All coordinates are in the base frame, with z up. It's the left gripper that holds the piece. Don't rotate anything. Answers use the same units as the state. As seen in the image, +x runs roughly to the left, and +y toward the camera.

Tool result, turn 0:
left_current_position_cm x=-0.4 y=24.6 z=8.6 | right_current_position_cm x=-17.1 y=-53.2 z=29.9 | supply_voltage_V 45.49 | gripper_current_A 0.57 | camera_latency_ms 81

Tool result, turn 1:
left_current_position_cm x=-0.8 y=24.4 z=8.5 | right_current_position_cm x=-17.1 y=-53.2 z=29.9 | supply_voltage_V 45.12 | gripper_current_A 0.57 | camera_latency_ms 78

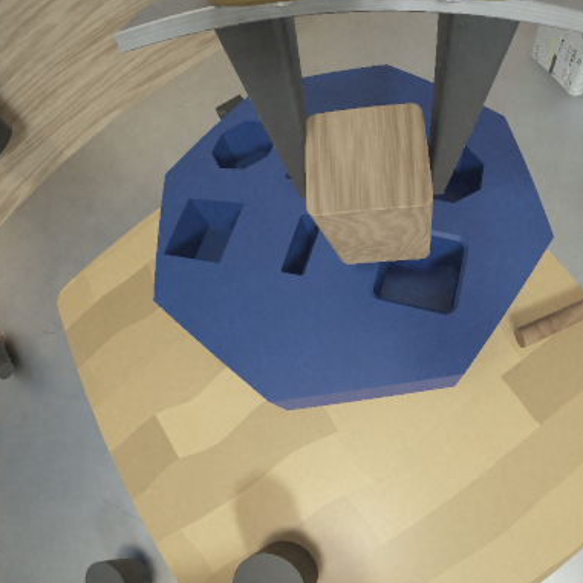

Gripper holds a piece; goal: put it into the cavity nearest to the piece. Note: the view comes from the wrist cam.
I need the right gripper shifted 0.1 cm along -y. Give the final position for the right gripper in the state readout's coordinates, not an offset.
x=-17.1 y=-53.3 z=29.9
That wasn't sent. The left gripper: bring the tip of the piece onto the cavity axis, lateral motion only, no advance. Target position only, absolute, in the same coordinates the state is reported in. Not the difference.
x=-2.3 y=25.1 z=8.5
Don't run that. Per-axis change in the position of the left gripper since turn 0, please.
x=-0.4 y=-0.2 z=-0.1
